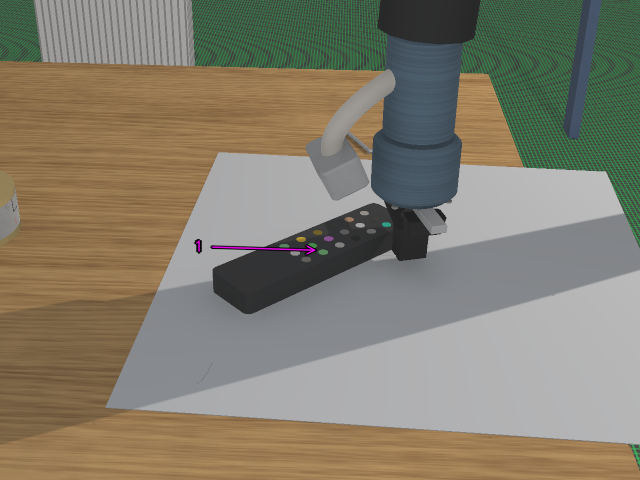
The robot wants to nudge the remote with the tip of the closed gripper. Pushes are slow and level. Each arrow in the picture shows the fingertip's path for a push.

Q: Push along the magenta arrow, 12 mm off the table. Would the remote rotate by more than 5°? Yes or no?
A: Yes
